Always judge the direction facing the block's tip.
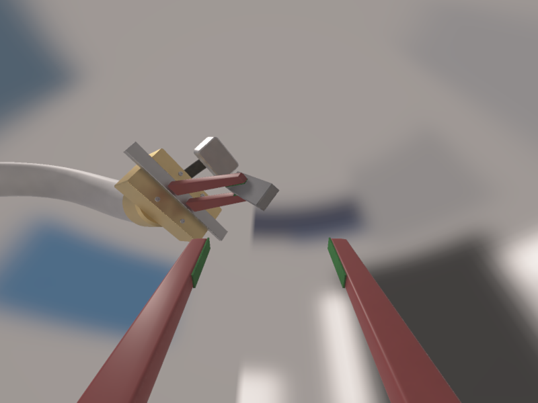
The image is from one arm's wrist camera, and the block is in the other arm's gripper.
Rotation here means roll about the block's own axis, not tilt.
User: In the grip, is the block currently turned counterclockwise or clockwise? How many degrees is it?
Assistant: Counterclockwise, 10°
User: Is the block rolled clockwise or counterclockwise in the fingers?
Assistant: Counterclockwise
